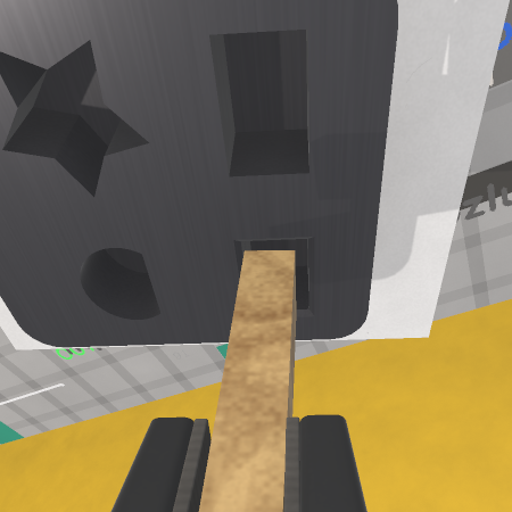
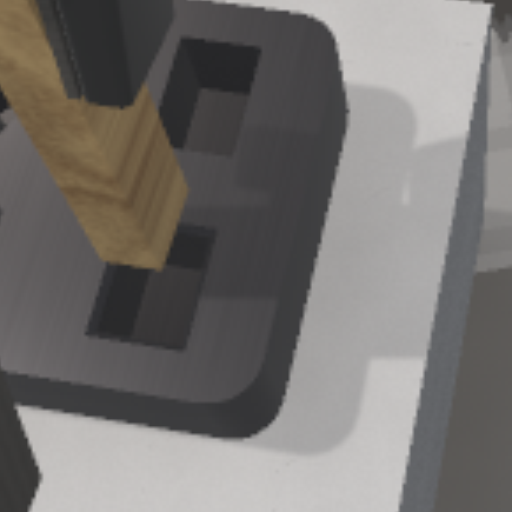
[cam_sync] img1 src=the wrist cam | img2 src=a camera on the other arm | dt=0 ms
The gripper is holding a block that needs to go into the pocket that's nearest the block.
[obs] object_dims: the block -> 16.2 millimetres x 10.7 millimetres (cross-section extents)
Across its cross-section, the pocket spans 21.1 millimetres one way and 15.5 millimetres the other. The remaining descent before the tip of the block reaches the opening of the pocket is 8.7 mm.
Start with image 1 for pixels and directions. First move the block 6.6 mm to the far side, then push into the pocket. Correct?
Not yet. Tilt the block's tail end 5.3° to the far side, pivoting on its leading end. Then make that move, and push it straight in.

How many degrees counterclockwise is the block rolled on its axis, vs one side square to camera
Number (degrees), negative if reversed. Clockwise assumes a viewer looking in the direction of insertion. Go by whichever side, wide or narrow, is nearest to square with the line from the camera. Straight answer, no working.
7.9
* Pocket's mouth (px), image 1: [277, 280]
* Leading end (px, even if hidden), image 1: [271, 281]
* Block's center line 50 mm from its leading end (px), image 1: [254, 460]
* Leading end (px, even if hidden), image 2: [147, 227]
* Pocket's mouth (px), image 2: [152, 281]
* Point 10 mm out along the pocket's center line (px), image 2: [138, 259]
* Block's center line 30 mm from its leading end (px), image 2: [99, 129]
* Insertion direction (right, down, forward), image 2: [0.01, 0.40, 0.92]
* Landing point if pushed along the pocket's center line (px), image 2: [159, 246]
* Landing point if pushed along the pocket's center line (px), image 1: [272, 257]

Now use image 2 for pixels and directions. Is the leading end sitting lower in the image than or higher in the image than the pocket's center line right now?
Higher

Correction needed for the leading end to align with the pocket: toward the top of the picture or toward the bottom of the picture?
Down

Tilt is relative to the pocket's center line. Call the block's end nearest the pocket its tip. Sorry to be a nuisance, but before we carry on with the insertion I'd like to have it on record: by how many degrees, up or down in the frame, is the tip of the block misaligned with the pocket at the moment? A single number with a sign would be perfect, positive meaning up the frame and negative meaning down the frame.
-5.6°

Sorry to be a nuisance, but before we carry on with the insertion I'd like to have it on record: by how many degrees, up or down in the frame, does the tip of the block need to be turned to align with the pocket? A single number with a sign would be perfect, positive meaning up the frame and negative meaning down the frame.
+5.6°
